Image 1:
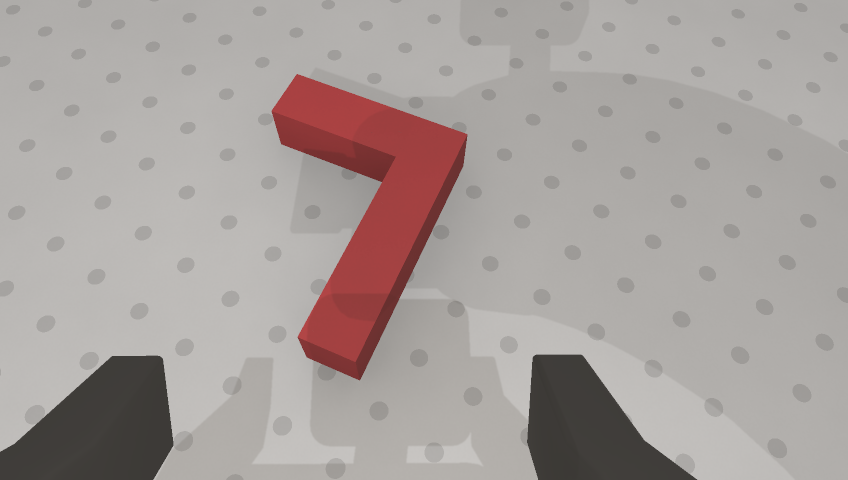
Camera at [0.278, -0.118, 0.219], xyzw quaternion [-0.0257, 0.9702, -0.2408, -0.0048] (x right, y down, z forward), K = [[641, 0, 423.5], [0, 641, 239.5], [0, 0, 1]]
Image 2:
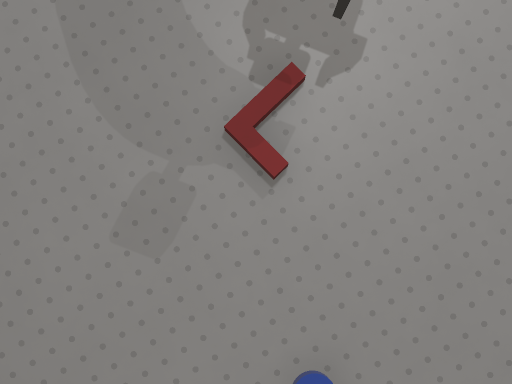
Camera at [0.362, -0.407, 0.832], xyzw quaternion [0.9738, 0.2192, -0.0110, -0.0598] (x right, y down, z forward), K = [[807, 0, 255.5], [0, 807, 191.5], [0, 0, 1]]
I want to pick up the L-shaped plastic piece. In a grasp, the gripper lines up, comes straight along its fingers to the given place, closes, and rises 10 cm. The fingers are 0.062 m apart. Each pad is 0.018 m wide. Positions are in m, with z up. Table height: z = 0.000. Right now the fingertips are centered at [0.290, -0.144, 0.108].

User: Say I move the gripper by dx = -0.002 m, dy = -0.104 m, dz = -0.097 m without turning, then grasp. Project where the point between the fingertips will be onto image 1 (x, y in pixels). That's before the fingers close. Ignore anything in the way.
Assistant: [403, 191]

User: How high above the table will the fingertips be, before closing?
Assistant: 0.011 m

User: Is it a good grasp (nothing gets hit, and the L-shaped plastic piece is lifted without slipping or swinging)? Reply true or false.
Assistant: true

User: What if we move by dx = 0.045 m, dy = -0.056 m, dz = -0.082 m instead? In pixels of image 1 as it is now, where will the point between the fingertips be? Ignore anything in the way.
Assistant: [251, 283]

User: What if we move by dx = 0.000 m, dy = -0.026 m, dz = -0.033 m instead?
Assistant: [372, 326]

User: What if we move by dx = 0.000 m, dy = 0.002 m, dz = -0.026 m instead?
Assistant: [359, 443]

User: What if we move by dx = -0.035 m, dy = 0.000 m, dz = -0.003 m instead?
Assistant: [548, 416]

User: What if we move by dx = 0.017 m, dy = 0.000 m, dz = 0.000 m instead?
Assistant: [251, 396]
